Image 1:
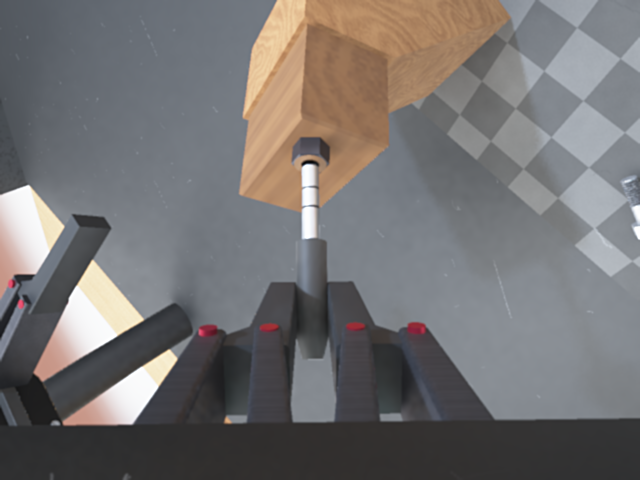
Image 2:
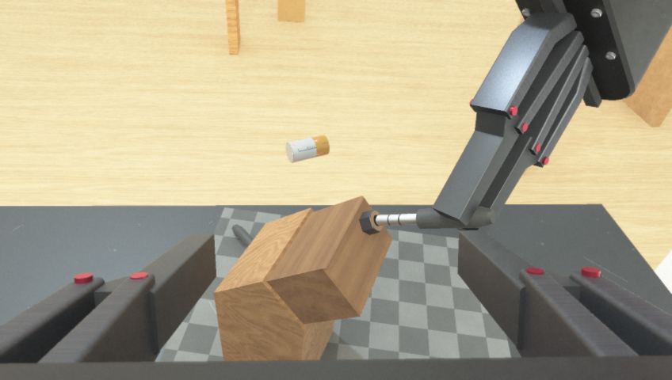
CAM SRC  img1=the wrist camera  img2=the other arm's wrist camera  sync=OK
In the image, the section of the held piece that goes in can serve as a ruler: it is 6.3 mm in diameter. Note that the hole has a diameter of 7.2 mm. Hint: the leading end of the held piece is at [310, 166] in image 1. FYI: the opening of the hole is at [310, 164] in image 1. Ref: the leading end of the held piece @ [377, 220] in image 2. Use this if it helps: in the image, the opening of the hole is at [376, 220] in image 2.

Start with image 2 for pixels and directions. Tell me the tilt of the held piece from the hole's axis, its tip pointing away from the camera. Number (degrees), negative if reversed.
+3

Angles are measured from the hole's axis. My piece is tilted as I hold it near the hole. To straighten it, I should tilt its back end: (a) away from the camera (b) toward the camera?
a
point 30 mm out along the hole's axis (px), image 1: [306, 234]
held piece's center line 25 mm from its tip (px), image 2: [413, 219]
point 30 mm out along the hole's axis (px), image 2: [419, 208]
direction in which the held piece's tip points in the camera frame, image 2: [-0.76, 0.07, 0.65]
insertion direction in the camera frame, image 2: [-0.75, 0.27, 0.60]
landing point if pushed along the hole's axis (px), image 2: [376, 220]
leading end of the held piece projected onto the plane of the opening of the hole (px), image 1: [310, 164]

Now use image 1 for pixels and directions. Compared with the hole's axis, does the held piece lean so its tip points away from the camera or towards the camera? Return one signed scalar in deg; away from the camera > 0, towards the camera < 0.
-11

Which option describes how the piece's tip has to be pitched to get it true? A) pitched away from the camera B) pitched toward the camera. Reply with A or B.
A
